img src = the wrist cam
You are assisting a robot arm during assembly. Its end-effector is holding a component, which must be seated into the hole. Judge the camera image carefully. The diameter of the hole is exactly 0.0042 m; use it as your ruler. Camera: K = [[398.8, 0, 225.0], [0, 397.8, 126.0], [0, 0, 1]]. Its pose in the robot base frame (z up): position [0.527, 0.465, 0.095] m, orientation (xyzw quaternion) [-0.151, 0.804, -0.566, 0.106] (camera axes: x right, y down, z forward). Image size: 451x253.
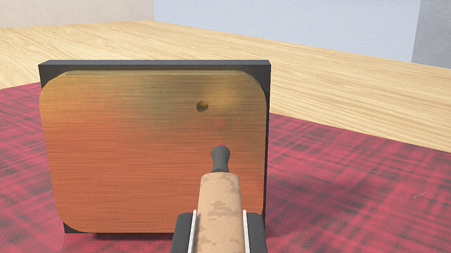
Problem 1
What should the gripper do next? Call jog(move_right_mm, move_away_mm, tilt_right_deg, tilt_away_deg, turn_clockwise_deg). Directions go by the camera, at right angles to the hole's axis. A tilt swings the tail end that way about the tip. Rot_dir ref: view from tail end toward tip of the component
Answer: jog(-7.4, -10.4, 0, 0, 0)
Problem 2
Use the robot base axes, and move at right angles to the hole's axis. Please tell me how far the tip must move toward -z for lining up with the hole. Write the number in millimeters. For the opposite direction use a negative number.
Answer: -11.1
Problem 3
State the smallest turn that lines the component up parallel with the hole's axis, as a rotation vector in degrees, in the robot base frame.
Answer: [0, 0, 0]
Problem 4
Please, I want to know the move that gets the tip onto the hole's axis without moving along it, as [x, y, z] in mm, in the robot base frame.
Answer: [5.9, 2.3, 11.1]
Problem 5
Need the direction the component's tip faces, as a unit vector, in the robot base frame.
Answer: [0.37, -0.93, 0.00]
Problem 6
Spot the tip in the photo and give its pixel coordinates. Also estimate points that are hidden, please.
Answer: (220, 147)
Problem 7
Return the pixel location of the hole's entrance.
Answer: (202, 106)
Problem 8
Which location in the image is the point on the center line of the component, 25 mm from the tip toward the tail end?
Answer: (220, 183)
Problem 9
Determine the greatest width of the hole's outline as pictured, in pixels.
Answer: 12
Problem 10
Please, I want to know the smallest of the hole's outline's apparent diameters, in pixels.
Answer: 12
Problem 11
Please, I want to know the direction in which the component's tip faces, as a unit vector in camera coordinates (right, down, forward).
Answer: [-0.01, -0.34, 0.94]
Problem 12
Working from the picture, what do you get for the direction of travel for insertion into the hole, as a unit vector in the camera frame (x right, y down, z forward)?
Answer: [0.00, -0.34, 0.94]
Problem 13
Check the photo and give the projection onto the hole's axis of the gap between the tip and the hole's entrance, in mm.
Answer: 8.8
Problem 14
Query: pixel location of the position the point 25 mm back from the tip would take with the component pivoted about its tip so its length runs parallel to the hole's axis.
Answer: (219, 183)
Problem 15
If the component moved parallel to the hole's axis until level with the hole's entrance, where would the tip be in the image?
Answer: (221, 137)
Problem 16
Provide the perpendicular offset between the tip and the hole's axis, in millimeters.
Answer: 12.8
